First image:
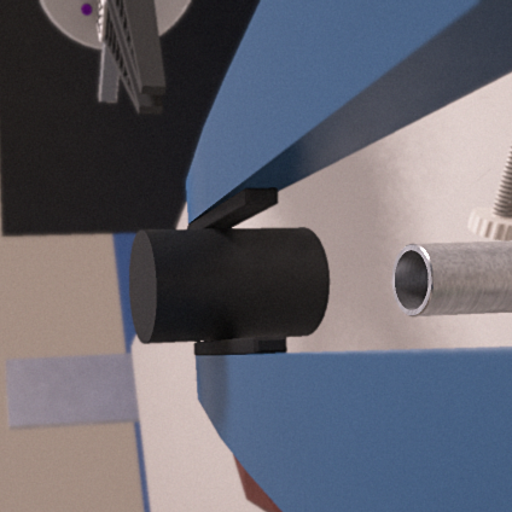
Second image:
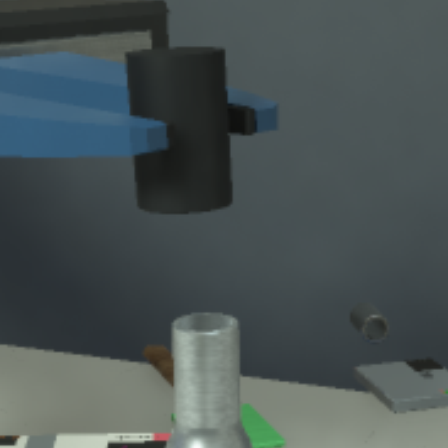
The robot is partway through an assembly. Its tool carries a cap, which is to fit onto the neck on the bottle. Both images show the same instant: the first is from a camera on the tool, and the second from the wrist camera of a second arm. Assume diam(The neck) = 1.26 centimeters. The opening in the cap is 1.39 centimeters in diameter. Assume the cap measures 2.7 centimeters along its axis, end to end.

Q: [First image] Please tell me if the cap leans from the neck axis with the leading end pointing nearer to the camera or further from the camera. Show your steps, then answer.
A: Leading end at [303, 282]
20 mm back along its center line: [185, 285]
If it were straight, that would be at [183, 286]
The difference has a component of 1.6 px nearer to the camera
At about 1.59 px/mm, that's 1.6 / 1.59 = 1.0 mm
Its tail end leans asin(1.0 / 20) = 3° that way, so its leading end points further from the camera
Answer: further

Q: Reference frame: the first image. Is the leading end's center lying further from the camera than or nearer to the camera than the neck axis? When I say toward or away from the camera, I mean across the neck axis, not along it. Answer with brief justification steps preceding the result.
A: The first image: leading end at [303, 282], neck at [410, 280]
The second image: leading end at [185, 205], neck at [205, 322]
Let g be the gap along the axis, d the offset away from the first image's camera, and s the offset downward in the first image
s ≈ -0.4 mm
In the first image it looks 15.9 mm out along the axis: 0.86 g + 0.52 d = 15.9
In the second image it looks 21.5 mm out along the axis: 0.96 g - 0.23 d + 0.18 s = 21.5
Solving: g = 21.3 mm, d = -4.7 mm
Answer: nearer
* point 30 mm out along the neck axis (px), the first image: [243, 286]
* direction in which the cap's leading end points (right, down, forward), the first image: [0.98, -0.04, 0.19]
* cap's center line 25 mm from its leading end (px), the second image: [175, 63]
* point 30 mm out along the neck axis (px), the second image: [201, 161]
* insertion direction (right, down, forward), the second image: [-0.01, 0.92, 0.40]
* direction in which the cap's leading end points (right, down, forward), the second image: [0.03, 0.93, 0.37]
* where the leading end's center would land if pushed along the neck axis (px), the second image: [188, 317]
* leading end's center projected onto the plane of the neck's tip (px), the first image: [426, 277]
